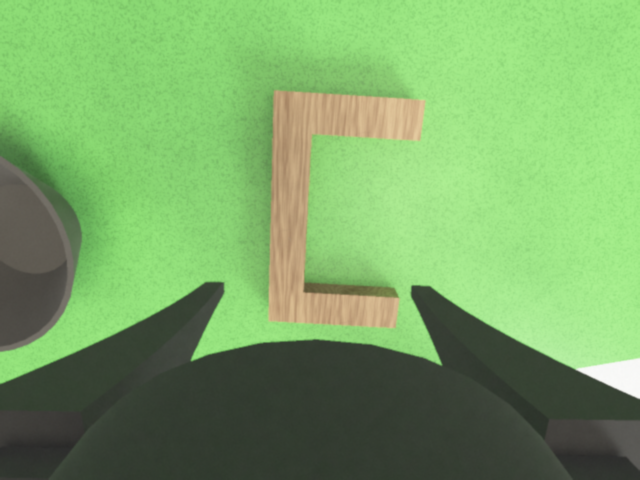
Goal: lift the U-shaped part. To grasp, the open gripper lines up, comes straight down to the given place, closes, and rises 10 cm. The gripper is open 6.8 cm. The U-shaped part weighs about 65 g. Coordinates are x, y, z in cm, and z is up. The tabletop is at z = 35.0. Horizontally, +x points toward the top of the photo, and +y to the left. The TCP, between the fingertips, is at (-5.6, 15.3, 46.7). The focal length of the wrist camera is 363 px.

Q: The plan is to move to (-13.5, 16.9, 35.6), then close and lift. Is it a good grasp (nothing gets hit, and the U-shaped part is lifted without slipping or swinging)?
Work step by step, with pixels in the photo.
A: Open fingertips: (248, 326) and (343, 328)
Their height above the table: 0.6 cm
Way in: clear.
Between the pads: nothing. They close 0.7 cm to the side of it.
Answer: No.

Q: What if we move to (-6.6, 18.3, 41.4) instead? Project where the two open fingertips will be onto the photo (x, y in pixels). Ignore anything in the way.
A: (192, 263) and (325, 266)

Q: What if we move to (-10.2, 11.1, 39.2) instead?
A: (331, 307) and (445, 309)
